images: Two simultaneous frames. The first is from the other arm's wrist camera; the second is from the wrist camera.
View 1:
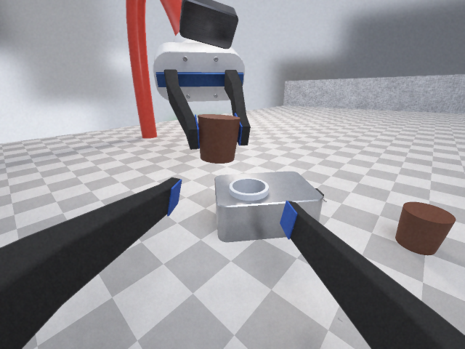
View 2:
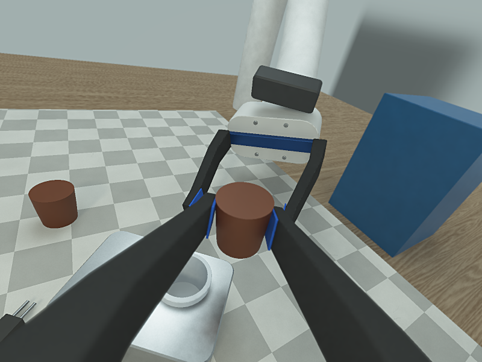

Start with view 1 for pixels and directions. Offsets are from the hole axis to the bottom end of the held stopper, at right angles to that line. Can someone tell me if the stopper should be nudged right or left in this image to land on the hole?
It should be nudged right.
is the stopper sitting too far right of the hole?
no
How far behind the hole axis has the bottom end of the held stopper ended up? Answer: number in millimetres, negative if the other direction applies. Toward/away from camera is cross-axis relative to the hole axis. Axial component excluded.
-14.8
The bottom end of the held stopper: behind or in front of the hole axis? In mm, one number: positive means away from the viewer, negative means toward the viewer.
-14.8
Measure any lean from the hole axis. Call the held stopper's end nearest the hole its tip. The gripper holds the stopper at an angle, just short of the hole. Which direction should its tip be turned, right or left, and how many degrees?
Right, 5 degrees
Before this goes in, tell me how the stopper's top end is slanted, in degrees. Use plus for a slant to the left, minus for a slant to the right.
-5°
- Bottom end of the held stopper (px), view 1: (217, 158)
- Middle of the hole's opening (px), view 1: (248, 185)
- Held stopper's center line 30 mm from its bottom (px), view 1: (219, 119)
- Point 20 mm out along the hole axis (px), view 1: (249, 165)
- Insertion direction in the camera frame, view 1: [0.01, 0.92, 0.39]
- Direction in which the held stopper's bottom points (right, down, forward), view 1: [-0.07, 0.93, 0.36]
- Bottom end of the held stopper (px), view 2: (238, 240)
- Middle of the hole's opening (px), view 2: (183, 274)
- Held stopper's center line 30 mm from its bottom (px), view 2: (244, 202)
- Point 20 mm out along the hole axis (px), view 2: (185, 254)
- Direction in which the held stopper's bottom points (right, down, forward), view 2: [-0.11, 0.82, 0.56]
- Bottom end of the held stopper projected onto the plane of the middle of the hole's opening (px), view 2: (229, 272)
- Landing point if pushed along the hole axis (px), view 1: (218, 193)
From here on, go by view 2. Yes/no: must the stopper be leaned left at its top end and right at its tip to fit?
no
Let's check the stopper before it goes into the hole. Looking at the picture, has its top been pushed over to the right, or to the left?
Left
